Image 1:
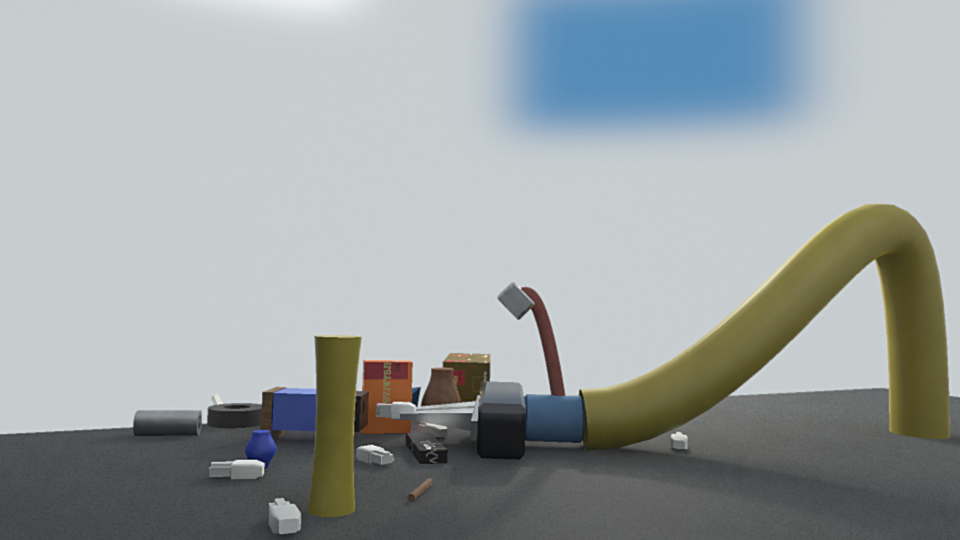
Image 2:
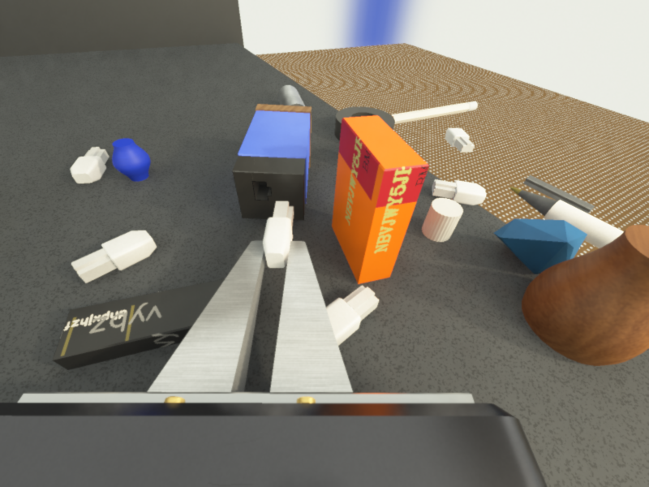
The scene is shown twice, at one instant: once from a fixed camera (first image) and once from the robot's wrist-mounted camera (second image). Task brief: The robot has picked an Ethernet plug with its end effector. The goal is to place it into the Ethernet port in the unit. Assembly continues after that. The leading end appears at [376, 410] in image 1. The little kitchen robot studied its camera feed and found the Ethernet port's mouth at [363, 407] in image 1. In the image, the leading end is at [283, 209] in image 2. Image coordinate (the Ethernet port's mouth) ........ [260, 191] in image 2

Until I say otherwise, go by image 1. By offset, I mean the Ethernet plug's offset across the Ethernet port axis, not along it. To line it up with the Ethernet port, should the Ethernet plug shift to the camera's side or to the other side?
the camera's side
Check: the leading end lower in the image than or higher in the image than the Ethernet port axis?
lower
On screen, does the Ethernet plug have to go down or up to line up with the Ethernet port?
Up
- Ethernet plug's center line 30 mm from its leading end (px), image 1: [407, 411]
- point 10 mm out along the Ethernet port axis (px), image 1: [374, 407]
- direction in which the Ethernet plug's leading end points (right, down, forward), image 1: [-1.00, -0.03, 0.04]
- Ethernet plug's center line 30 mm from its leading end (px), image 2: [276, 250]
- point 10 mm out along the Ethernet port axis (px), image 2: [257, 202]
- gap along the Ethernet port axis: 10.0 mm
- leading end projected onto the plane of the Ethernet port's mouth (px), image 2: [285, 198]
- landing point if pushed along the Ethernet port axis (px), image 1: [366, 409]
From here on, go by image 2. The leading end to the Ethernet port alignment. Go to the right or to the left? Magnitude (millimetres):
left, 14.0 mm
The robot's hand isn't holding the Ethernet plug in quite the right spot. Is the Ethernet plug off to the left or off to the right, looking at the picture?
It's off to the right.
